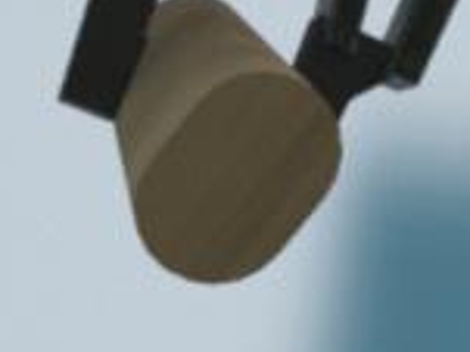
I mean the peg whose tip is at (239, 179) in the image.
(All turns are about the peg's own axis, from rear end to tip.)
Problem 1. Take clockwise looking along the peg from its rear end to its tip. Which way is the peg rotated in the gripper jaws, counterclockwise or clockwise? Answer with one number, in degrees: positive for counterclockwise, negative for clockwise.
15
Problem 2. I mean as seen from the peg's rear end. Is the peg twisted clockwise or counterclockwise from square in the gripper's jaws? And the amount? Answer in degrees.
counterclockwise, 15°
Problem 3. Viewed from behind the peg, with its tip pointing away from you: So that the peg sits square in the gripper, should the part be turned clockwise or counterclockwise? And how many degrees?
clockwise, 15°
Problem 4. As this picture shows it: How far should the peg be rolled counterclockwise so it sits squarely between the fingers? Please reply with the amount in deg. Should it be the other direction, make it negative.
15
